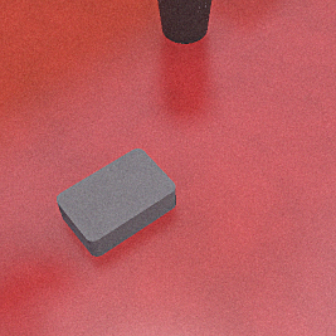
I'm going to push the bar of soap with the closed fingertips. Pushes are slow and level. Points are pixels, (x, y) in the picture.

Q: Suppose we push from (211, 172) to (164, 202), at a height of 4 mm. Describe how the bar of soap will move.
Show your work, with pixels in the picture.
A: In the picture, it goes mostly left.
The center of mass is at (117, 201). Projected to the push's height, it's at (118, 206).
The push's line passes below the center of mass.
Pushing left, below the center of mass, turns it clockwise.
Answer: It slides, and turns clockwise by about 5° (seen from above).
